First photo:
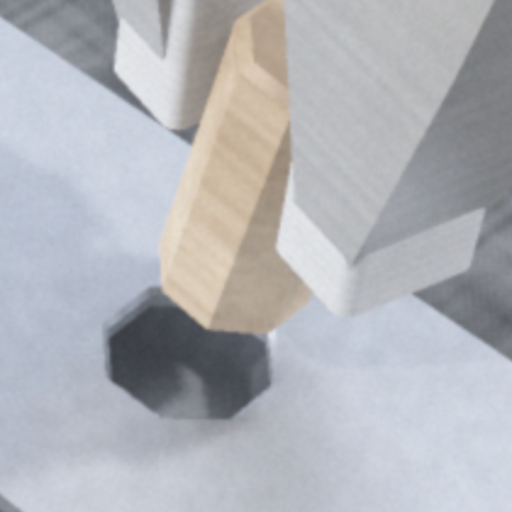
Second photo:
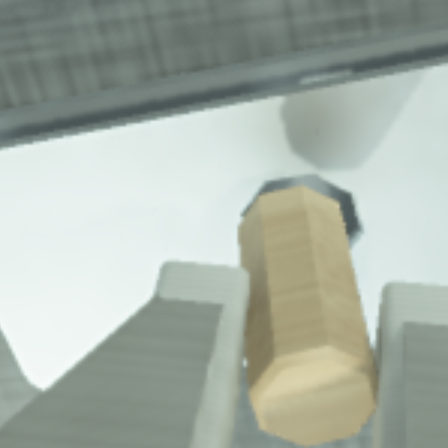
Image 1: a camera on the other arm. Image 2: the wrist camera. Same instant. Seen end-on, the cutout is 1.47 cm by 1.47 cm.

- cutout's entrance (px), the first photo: [191, 351]
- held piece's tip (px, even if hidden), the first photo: [231, 278]
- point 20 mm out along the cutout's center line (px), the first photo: [222, 194]
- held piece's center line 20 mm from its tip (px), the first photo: [289, 130]
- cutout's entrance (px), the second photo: [302, 223]
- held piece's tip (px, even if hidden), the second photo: [291, 226]
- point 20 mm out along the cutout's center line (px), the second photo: [298, 328]
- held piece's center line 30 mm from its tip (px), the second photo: [317, 404]
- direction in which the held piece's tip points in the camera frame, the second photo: [-0.06, -0.48, 0.87]
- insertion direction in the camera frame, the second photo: [0.06, -0.51, 0.86]
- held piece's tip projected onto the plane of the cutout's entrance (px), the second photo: [293, 197]
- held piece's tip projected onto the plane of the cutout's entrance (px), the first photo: [221, 325]

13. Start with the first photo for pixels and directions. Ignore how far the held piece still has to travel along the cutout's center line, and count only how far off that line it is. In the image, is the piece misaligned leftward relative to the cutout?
No

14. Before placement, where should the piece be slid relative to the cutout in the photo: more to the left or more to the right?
It should be slid more to the left.

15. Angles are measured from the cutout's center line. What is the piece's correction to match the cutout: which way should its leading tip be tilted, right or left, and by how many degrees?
Right, 6 degrees

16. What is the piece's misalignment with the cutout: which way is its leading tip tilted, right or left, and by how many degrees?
Left, 6 degrees

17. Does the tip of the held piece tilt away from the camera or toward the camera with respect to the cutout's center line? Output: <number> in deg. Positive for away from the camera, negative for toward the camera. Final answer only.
4

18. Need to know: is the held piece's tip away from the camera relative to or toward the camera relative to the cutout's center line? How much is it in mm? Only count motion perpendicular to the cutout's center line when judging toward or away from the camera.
away, 3.9 mm

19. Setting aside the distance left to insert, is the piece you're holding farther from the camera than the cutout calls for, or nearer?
Farther

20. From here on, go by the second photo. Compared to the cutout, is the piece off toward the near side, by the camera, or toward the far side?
Toward the near side, 4.2 mm.

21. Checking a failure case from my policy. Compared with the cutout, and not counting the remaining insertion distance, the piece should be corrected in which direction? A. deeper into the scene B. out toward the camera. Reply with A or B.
A
